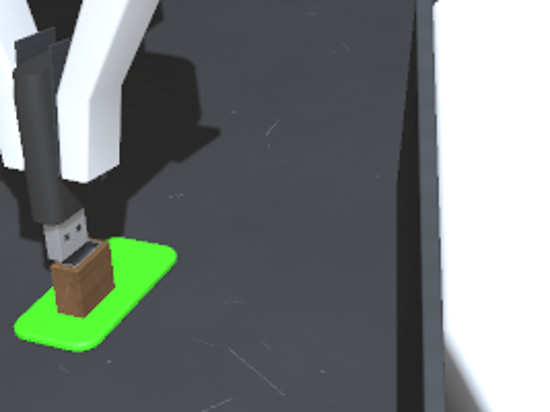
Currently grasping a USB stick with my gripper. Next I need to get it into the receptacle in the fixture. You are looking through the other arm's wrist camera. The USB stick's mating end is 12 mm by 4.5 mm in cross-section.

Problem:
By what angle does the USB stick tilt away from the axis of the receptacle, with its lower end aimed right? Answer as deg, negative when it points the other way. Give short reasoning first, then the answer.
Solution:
Lower end at (68, 250)
50 mm back along its center line: (42, 73)
If it were straight, that would be at (44, 74)
The difference has a component of 1.4 px left
At about 4.11 px/mm, that's 1.4 / 4.11 = 0.3 mm
Its upper end leans asin(0.3 / 50) = 0° that way
So: 0

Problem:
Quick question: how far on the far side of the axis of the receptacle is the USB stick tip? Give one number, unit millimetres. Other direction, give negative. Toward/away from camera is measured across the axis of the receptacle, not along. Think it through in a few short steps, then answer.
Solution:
Lower end at (68, 250), receptacle at (80, 252)
Gap along the axis ≈ 0.2 mm
Pushed straight in, it lands at (68, 250)
Its miss has a component of 4.0 px away from the camera
Scale that way ≈ 1.89 px/mm
Offset = 4.0 / 1.89 = 2.1 mm
So: +2.1
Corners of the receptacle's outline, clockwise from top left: (60, 263), (84, 240), (100, 243), (75, 266)
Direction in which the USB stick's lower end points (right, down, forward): [0.07, 0.91, 0.42]
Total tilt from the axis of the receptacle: 0°
